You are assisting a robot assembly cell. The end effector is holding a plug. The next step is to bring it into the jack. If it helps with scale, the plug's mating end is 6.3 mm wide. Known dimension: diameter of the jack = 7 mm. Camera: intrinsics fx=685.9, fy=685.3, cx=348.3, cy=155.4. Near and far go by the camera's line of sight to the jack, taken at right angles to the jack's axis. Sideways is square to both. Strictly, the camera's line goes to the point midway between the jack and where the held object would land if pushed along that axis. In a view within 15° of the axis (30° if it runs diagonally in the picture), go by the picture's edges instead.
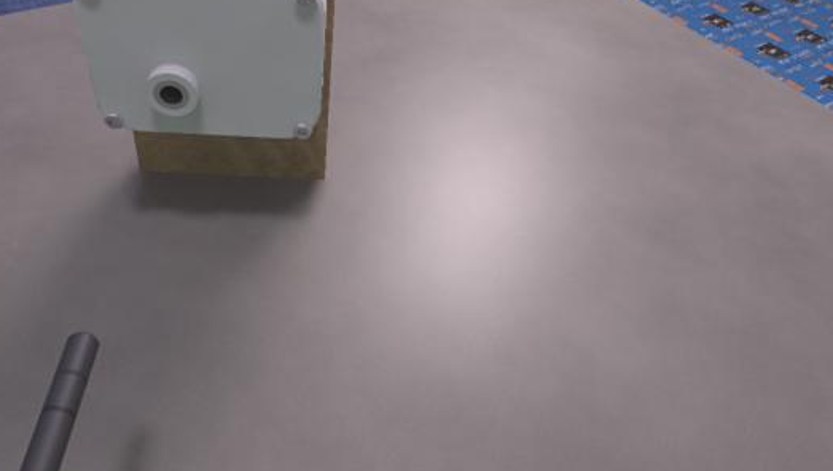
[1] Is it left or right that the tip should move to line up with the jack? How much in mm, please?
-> 0.4 mm right
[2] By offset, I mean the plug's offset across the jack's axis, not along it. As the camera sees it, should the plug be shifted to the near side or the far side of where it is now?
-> the far side
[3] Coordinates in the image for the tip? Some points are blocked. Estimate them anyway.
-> (85, 337)
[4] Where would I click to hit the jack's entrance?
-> (171, 95)
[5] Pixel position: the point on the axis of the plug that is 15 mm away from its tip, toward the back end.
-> (61, 406)
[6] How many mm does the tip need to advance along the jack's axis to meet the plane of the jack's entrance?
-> 86.5 mm
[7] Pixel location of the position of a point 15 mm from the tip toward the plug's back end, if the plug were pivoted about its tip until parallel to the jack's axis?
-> (61, 406)
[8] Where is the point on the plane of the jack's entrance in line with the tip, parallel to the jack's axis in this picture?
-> (170, 91)
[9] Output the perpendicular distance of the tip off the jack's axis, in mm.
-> 1.3
